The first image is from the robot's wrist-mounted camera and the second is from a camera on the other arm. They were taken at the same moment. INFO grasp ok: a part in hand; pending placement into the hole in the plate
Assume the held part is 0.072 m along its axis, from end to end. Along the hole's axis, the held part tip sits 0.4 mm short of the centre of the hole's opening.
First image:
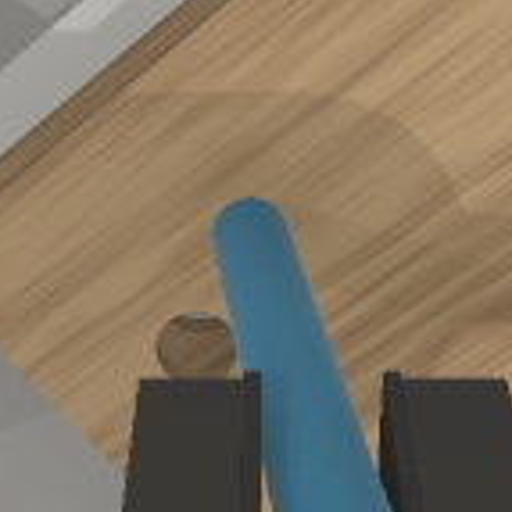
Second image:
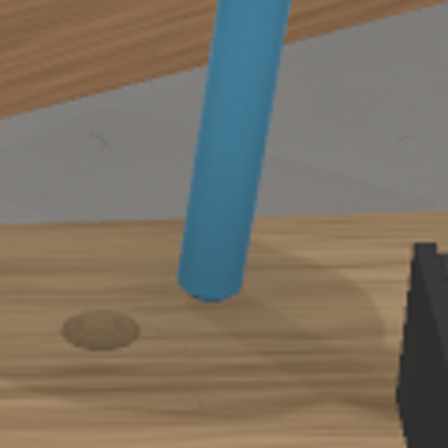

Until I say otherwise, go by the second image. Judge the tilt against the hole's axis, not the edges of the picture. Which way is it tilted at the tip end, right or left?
left
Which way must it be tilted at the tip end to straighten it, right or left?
right
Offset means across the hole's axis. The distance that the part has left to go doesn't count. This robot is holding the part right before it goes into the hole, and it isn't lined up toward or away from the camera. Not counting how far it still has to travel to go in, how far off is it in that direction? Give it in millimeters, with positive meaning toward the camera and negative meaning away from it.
-9.2 mm
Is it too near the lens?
No
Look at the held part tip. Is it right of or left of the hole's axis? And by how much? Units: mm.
right, 13.0 mm
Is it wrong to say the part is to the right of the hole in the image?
No
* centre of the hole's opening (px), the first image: (197, 349)
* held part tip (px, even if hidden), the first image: (248, 229)
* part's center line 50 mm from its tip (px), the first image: (311, 444)
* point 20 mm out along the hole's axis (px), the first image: (192, 437)
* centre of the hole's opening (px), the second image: (100, 330)
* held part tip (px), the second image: (207, 291)
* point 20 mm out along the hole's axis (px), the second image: (101, 182)
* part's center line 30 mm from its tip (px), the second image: (243, 70)
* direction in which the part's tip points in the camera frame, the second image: [-0.10, 0.83, 0.55]
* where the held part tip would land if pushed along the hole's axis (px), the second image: (207, 294)
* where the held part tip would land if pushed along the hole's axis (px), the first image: (248, 228)
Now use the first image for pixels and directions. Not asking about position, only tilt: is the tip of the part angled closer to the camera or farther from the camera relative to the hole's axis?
farther
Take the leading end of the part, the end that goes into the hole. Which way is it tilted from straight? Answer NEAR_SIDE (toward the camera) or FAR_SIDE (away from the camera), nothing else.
FAR_SIDE
